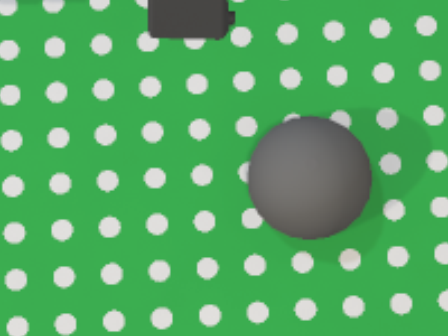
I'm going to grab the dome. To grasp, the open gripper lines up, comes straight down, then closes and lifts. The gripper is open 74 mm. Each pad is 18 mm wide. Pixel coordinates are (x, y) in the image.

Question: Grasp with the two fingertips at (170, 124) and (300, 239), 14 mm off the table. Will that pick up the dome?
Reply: No
